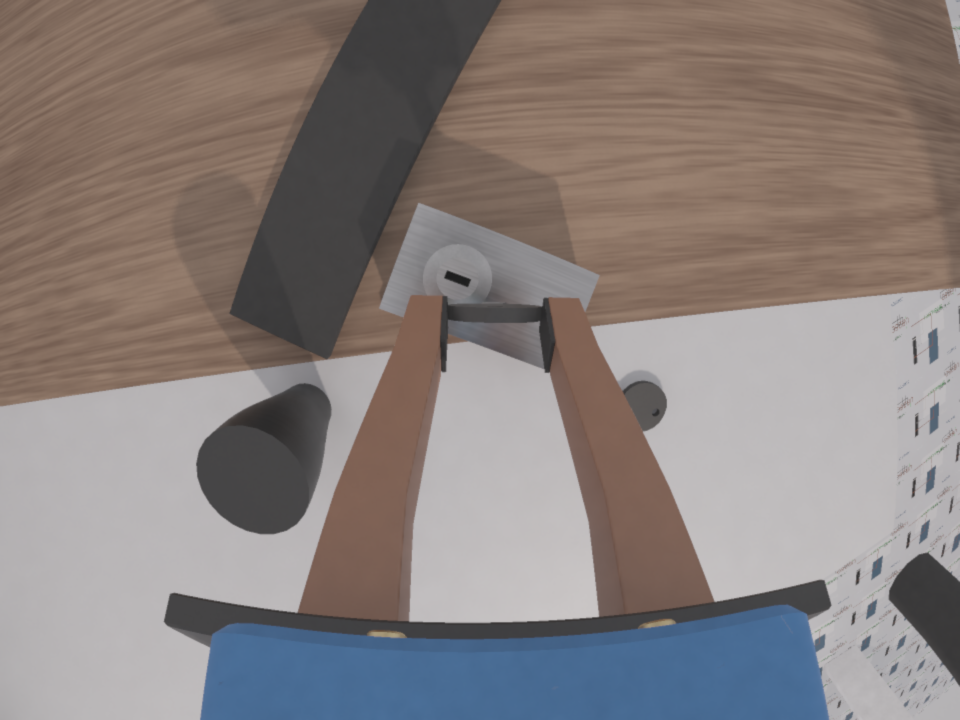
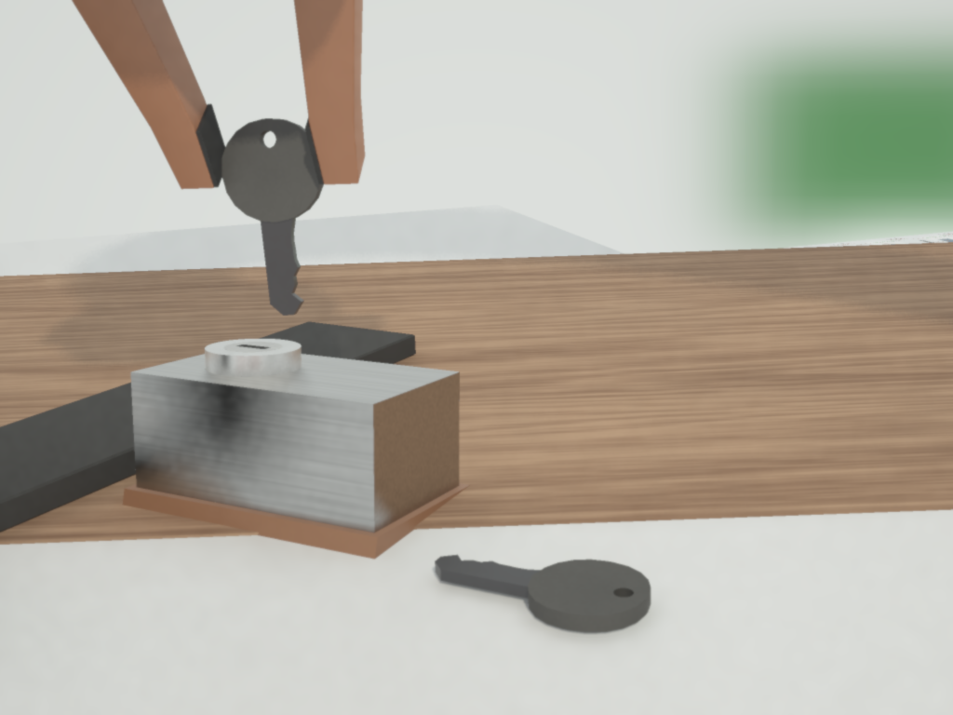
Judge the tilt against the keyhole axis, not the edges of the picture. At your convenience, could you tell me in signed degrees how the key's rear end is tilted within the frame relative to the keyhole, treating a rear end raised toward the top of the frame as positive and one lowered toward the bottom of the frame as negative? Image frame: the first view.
+2°

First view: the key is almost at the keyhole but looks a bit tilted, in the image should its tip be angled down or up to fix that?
its tip should be angled up.

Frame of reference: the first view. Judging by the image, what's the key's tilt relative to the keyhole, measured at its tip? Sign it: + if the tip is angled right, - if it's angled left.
6°

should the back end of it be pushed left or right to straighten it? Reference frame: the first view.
right

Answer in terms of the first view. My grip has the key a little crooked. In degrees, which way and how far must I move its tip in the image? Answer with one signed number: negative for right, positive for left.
6°

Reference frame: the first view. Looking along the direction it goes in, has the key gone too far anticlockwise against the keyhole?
Yes

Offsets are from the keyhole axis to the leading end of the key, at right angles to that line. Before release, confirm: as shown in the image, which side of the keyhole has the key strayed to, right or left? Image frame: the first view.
Right

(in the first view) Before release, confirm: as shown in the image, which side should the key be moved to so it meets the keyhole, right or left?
Left

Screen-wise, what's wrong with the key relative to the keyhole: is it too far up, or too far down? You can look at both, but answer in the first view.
It's too far down on the screen.
